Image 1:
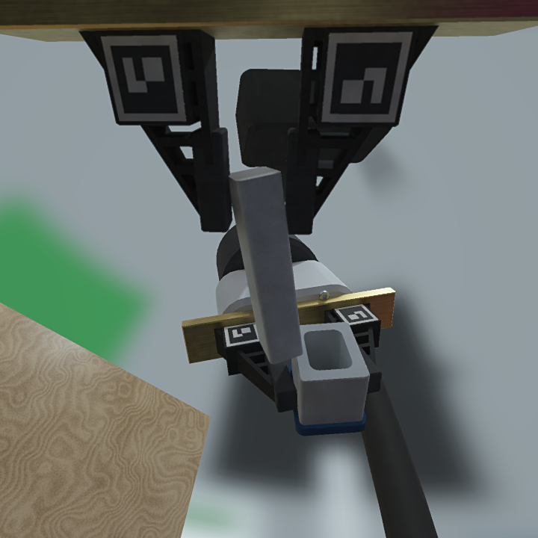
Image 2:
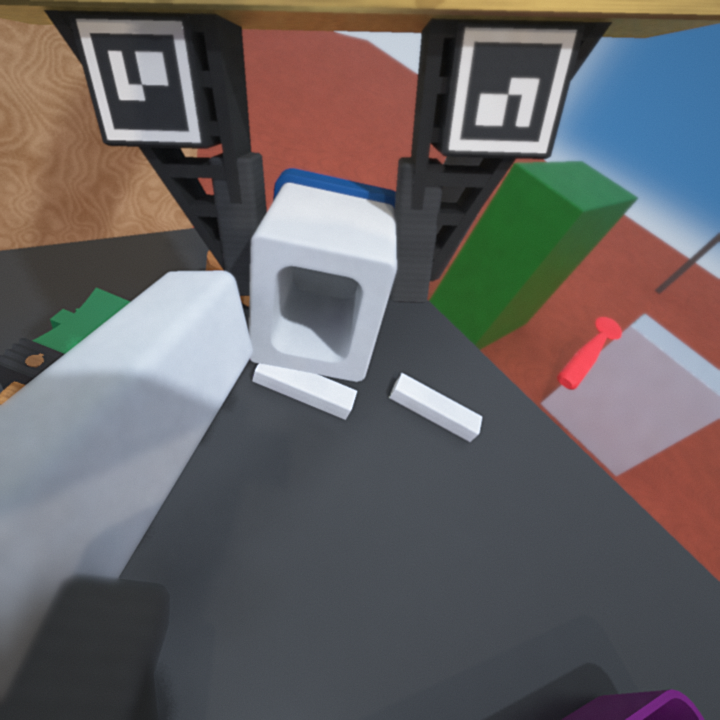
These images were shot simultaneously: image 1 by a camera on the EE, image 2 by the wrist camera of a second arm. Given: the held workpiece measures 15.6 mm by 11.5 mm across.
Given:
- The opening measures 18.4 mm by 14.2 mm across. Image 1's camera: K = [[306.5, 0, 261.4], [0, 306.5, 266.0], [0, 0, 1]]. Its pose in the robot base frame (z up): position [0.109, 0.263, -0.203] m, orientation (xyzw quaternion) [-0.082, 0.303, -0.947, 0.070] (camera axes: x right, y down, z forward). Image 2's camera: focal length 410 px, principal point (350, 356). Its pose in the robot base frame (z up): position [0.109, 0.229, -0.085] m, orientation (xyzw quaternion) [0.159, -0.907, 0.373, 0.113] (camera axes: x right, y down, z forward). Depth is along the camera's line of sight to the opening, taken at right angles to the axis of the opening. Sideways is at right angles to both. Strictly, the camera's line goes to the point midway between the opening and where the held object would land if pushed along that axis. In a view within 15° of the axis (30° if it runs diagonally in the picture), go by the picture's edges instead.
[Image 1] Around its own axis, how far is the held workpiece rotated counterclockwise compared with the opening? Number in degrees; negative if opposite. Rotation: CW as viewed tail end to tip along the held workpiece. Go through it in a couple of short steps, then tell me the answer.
Across its tip, its midline runs from (263, 350) to (295, 339)
Matched to the opening, that would run from (263, 347) to (296, 342)
So it's rolled about 16° counterclockwise
=> 16
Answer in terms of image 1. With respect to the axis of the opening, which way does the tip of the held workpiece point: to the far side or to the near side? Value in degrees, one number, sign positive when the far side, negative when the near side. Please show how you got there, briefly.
If it were straight, the held workpiece would be seen about 45° from end-on
It's seen about 50° from end-on
Its tail end leans 50 - 45 = 5° to the far side, so its tip points to the near side
=> -5
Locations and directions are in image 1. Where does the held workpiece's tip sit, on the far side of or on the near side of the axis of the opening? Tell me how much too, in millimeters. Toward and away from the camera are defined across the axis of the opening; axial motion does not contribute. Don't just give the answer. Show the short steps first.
Image 1: tip at (279, 345), opening at (326, 348)
Image 2: tip at (210, 317), opening at (314, 318)
Let g be the gap along the axis, d the offset away from image 1's camera, and s the offset to the right in image 1
s ≈ -16.0 mm
In image 1 it looks -0.7 mm out along the axis: 0.7 g + 0.71 d + 0.07 s = -0.7
In image 2 it looks 3.8 mm out along the axis: 0.6 g - 0.8 d + 0.07 s = 3.8
Solving: g = 3.9 mm, d = -3.2 mm
=> 3.2 mm to the near side
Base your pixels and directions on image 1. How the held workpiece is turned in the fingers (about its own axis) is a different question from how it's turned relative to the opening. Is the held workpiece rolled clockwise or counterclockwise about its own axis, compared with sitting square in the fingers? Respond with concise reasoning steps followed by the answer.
Across its tip, its midline runs from (263, 350) to (295, 339)
Square in the fingers, that would run from (263, 346) to (296, 343)
So it's rolled about 21° counterclockwise
=> Counterclockwise
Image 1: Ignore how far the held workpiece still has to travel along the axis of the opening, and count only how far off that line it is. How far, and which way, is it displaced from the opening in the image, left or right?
16.0 mm left
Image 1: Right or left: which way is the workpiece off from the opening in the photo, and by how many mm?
Left, 16.0 mm
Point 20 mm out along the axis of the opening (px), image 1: (329, 302)
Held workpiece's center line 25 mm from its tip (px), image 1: (269, 281)
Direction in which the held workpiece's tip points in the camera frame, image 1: [0.15, 0.89, 0.43]
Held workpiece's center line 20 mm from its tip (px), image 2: (141, 397)
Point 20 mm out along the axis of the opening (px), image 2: (293, 406)
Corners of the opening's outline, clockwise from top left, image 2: (276, 262), (367, 280), (346, 365), (269, 350)
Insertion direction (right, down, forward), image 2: [0.07, -0.65, 0.75]
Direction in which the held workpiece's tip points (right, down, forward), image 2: [0.14, -0.57, 0.81]
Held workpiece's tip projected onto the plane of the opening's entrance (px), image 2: (218, 303)
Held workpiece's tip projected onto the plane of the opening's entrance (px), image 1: (280, 353)
